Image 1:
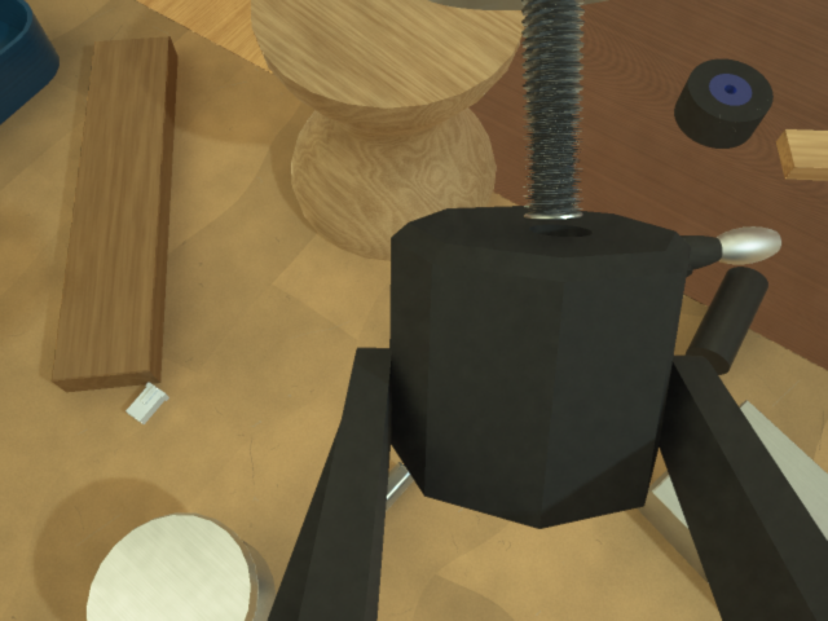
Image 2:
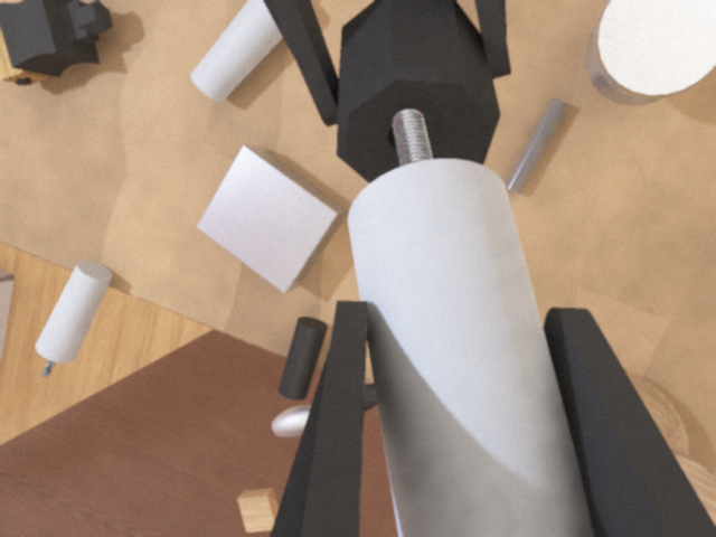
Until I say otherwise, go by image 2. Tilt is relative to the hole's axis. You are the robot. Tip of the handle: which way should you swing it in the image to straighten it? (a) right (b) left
a

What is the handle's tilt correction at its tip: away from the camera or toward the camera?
The tip needs 5° away from the camera.

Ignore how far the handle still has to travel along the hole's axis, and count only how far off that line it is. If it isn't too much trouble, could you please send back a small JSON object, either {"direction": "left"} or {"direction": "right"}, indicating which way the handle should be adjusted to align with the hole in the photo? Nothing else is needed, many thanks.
{"direction": "left"}

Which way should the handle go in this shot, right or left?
It should go left.

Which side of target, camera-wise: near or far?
Near.

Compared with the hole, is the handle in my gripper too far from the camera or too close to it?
It's too close to the camera.
